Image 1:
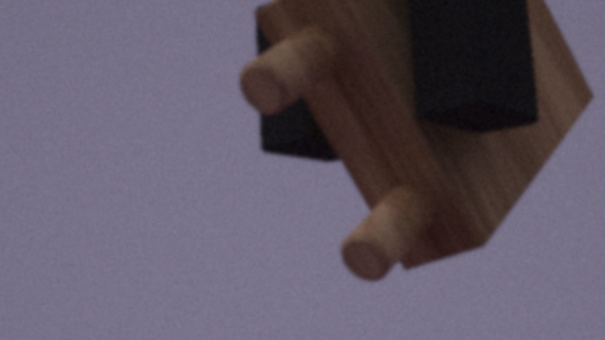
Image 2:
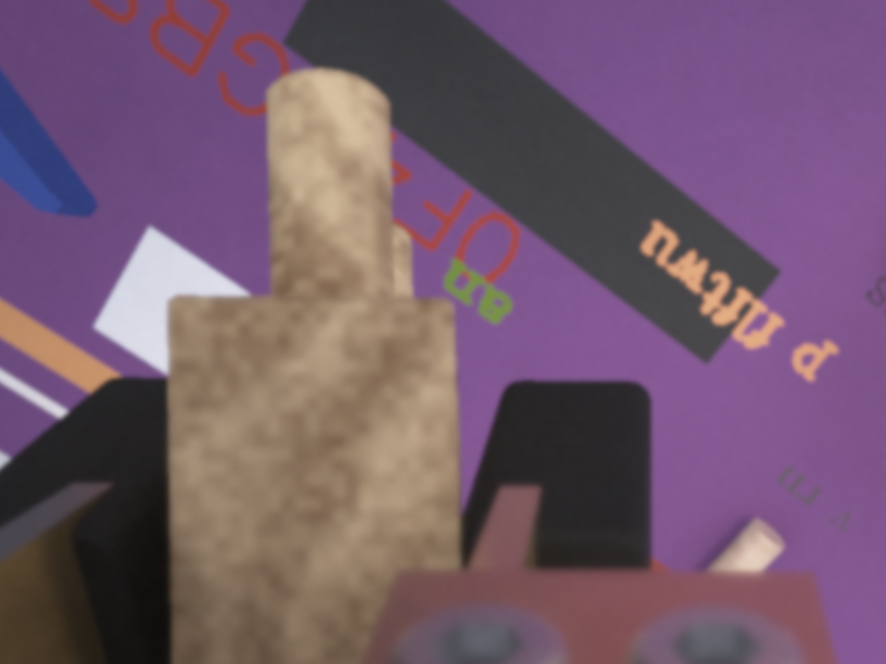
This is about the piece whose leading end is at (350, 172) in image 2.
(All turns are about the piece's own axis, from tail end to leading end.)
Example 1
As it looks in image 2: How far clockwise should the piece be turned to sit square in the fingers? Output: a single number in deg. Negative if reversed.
-9

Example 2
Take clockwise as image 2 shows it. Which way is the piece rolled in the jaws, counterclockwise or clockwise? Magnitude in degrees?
9 deg clockwise

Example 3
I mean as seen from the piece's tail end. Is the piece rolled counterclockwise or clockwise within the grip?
Clockwise
